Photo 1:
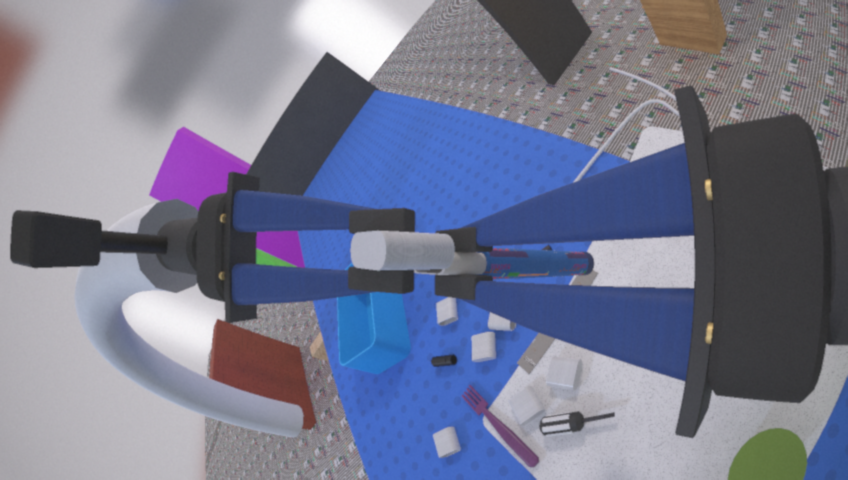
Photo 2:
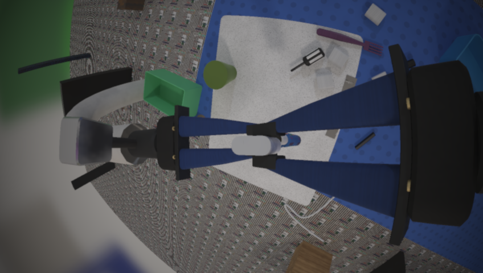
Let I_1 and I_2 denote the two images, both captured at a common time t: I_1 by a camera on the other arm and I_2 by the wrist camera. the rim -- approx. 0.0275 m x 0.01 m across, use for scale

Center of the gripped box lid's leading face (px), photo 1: [431, 251]
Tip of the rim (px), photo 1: [427, 262]
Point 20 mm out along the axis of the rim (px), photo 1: [388, 262]
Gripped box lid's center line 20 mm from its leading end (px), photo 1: [391, 250]
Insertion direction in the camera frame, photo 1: [0.84, 0.05, 0.54]
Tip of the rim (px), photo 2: [268, 139]
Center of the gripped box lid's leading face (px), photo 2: [263, 145]
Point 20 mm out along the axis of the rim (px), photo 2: [261, 139]
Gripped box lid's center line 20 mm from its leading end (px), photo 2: [255, 145]
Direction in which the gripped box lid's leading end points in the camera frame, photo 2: [0.43, 0.05, 0.90]
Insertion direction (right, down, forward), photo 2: [0.40, 0.03, 0.92]
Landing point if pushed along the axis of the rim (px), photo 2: [264, 145]
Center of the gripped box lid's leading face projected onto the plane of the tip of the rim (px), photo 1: [433, 251]

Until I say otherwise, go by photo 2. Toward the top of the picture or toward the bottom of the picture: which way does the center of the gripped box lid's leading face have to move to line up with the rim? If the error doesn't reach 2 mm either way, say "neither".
Up

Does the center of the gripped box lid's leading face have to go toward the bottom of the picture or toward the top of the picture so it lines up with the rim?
Up

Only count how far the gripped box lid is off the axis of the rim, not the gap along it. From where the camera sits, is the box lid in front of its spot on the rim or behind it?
behind

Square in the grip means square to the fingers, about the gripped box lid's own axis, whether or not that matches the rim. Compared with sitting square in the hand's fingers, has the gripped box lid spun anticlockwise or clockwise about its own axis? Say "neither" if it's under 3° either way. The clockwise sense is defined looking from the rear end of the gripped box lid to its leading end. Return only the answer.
neither

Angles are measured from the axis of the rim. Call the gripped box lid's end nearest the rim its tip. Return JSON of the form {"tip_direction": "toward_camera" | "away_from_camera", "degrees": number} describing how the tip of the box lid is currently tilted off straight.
{"tip_direction": "toward_camera", "degrees": 2}
